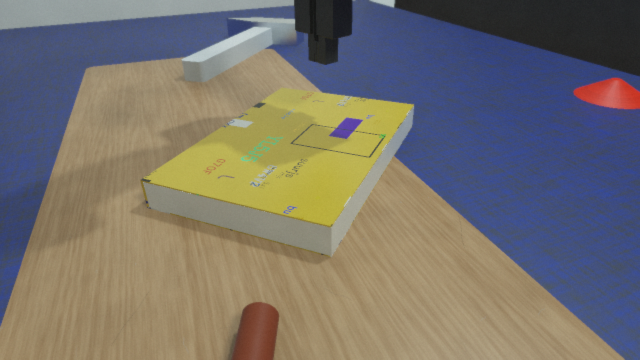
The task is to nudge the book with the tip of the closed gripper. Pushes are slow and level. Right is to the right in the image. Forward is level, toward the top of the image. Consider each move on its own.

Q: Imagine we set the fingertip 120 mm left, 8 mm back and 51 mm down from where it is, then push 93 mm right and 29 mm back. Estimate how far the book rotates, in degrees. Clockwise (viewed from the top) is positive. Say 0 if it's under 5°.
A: 0

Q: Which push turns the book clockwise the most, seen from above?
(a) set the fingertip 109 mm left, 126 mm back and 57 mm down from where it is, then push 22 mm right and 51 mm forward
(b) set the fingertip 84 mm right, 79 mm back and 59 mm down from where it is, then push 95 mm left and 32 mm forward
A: (a)

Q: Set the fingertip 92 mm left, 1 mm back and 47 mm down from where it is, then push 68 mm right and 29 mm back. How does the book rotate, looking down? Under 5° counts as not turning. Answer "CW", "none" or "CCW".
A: CW

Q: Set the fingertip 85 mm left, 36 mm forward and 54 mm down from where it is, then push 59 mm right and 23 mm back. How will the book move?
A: It slides, and turns clockwise by about 20° (seen from above).

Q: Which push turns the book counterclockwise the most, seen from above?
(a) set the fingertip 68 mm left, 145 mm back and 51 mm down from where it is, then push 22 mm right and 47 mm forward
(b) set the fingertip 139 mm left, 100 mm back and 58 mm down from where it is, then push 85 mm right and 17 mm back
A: (b)

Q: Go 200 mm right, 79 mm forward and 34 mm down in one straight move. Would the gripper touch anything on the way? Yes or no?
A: No

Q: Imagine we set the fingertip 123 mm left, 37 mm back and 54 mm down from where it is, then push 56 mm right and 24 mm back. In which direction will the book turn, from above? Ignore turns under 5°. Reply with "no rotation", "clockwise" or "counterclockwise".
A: counterclockwise

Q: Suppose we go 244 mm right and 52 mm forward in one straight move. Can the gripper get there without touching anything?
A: Yes

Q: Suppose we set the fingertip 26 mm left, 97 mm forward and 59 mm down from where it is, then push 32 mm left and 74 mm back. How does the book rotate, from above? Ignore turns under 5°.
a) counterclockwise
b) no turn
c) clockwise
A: a

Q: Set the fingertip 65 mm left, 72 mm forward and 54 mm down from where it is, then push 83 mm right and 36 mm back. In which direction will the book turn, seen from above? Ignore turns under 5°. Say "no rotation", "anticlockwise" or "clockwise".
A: clockwise

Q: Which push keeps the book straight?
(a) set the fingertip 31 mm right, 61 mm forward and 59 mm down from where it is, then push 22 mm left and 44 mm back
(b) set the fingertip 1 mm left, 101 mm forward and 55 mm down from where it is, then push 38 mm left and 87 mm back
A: (a)
